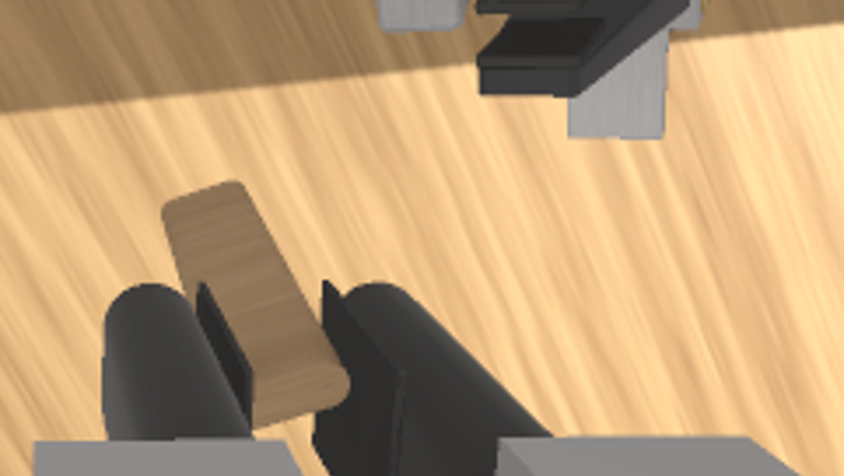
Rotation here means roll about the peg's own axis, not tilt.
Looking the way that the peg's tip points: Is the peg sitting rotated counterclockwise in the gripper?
yes
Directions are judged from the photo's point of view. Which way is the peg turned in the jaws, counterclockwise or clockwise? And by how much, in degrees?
counterclockwise, 19.7°
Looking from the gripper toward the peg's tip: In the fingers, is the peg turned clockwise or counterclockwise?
counterclockwise
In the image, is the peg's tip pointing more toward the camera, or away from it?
away
